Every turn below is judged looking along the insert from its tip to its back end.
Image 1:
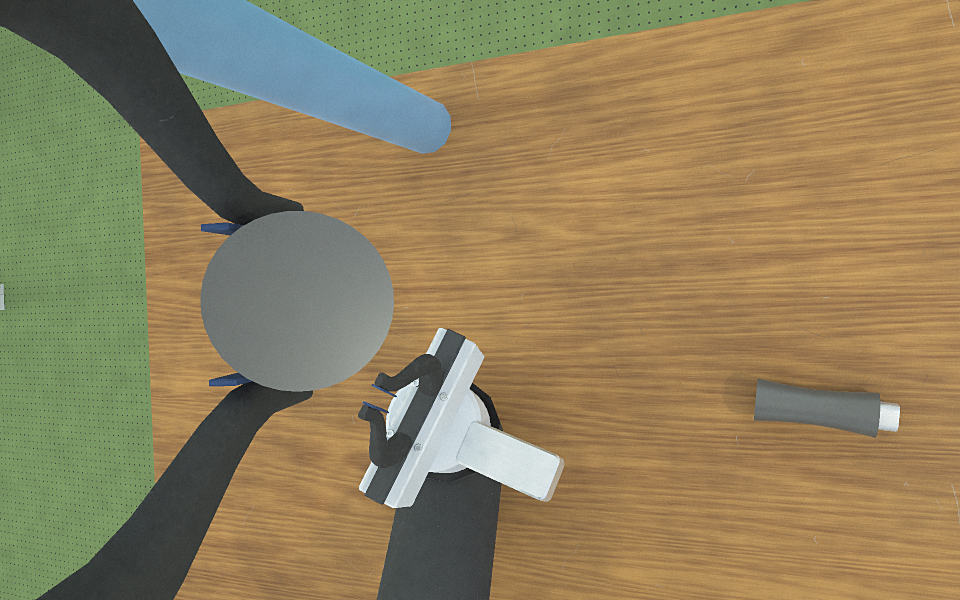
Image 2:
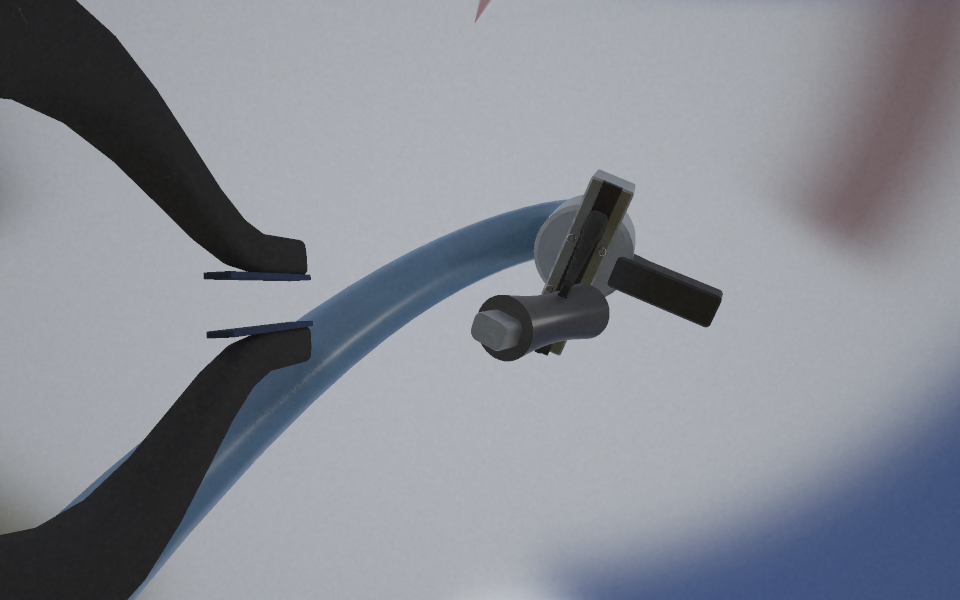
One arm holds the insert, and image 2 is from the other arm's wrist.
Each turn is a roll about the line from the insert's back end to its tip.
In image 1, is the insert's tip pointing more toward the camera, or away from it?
Away
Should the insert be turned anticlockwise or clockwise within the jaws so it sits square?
Clockwise
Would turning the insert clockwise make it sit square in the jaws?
Yes
